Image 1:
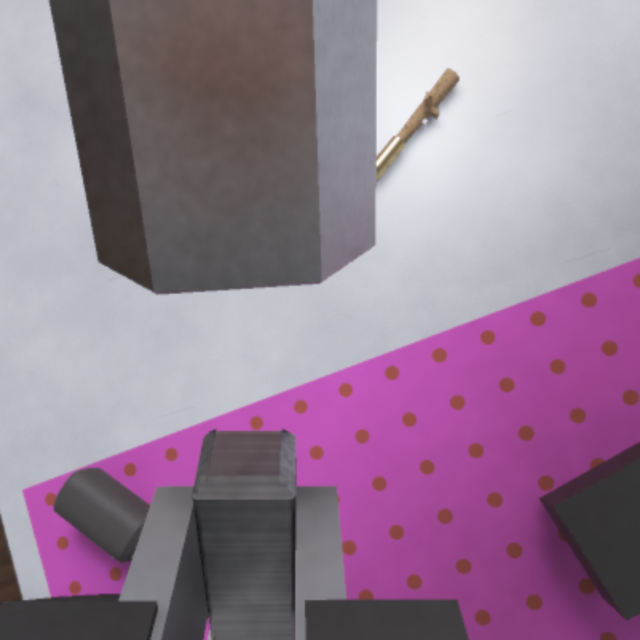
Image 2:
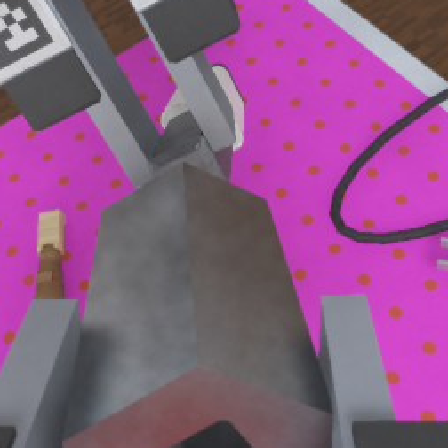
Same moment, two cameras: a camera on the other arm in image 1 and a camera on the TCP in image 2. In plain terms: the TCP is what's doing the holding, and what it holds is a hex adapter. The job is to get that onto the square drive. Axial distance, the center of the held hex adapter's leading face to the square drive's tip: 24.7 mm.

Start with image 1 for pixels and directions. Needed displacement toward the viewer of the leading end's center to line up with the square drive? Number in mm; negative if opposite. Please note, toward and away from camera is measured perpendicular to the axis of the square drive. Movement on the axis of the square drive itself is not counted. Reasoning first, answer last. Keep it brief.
Image 1: leading end at (239, 255), square drive at (246, 452)
Image 2: leading end at (187, 245), square drive at (188, 178)
Let g be the gap along the axis, d the offset away from image 1's camera, and s the offset to the right in image 1
s ≈ 0.6 mm
In image 1 it looks 21.7 mm out along the axis: 0.76 g + 0.65 d = 21.7
In image 2 it looks 3.0 mm across the axis (right is positive): 0.75 d - 0.66 s = 3.0
Solving: g = 24.7 mm, d = 4.5 mm
So: 4.5
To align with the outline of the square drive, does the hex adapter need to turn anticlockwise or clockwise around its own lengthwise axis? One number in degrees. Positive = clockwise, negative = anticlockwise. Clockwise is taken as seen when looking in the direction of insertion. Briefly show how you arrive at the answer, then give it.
Across its leading end, its midline runs from (107, 264) to (367, 247)
Matched to the square drive, that would run from (110, 261) to (369, 250)
So it's rolled about 5° anticlockwise
So: 5
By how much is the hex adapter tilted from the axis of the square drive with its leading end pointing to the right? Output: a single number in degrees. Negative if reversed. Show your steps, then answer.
Leading end at (239, 255)
20 mm back along its center line: (221, 51)
If it were straight, that would be at (227, 53)
The difference has a component of 6.4 px to the left
At about 10.61 px/mm, that's 6.4 / 10.61 = 0.6 mm
Its tail end leans asin(0.6 / 20) = 2° that way, so its leading end points to the right
So: 2
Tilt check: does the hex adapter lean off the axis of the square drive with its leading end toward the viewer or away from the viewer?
Toward
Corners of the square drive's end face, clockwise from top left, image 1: (210, 426), (288, 426), (286, 480), (199, 481)
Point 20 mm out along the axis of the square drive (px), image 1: (237, 313)
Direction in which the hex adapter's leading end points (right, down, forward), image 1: [0.04, 0.90, 0.43]
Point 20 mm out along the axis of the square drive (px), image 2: (178, 212)
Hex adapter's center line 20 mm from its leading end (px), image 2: (192, 315)
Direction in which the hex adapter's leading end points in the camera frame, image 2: [-0.12, -0.42, 0.90]
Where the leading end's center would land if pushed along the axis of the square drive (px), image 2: (198, 197)
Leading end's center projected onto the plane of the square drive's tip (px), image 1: (249, 430)
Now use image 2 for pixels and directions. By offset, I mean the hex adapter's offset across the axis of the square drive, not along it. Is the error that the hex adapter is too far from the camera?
Yes
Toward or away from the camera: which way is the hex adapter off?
Away from the camera
